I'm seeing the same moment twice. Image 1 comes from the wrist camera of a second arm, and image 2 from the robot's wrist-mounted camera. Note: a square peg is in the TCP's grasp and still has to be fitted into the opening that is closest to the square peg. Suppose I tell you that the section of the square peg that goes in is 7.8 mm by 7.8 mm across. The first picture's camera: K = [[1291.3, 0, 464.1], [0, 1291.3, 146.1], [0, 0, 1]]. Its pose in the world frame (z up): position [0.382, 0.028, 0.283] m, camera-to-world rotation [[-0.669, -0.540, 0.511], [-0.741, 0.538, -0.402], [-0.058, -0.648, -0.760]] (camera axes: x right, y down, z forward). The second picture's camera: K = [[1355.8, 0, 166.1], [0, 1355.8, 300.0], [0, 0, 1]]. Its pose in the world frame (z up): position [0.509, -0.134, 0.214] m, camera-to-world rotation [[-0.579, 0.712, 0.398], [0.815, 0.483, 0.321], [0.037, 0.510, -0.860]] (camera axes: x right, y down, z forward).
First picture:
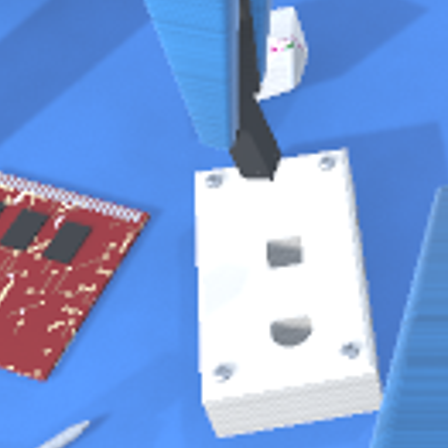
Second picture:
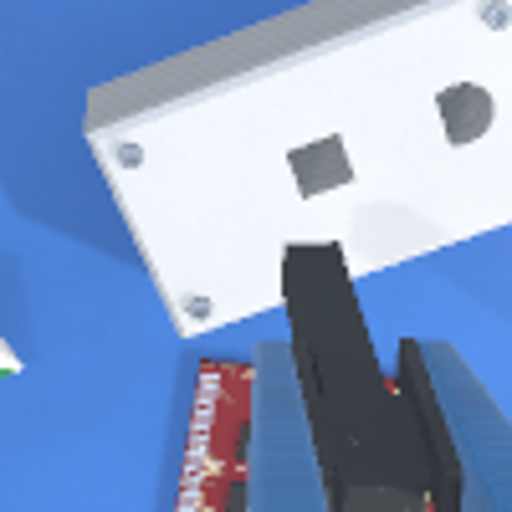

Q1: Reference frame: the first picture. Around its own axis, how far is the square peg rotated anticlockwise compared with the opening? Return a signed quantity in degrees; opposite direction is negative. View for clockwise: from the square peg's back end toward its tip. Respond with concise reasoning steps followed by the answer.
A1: Across its tip, its midline runs from [247, 165] to [277, 167]
Matched to the opening, that would run from [246, 170] to [278, 162]
So it's rolled about 22° clockwise
Answer: -22
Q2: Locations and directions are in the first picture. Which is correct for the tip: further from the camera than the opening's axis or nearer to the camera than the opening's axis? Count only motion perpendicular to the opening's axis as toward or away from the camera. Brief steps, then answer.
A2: The first picture: tip at [262, 166], opening at [284, 252]
The second picture: tip at [309, 265], opening at [320, 166]
Let g be the gap along the axis, d the offset away from the first picture's camera, and s the offset to the right in the first picture
s ≈ 0.4 mm
In the first picture it looks 21.2 mm out along the axis: 0.61 g + 0.79 d = 21.2
In the second picture it looks -5.7 mm across the axis (right is positive): -0.98 d - 0.19 s = -5.7
Solving: g = 27.3 mm, d = 5.7 mm
Answer: further
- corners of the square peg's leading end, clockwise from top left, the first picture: [252, 152], [282, 154], [272, 180], [242, 178]
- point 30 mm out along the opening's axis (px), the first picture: [263, 177]
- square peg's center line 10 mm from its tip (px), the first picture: [249, 140]
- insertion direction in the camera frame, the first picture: [0.06, 0.65, 0.76]
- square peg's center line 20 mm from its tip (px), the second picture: [335, 354]
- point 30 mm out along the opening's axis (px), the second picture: [349, 257]
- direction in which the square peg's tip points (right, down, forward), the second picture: [-0.09, -0.60, 0.79]
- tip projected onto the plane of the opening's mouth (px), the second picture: [287, 181]
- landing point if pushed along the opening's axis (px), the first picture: [281, 234]
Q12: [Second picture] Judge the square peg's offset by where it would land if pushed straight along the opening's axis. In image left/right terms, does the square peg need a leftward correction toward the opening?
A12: No
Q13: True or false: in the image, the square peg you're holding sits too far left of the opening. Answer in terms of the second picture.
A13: True
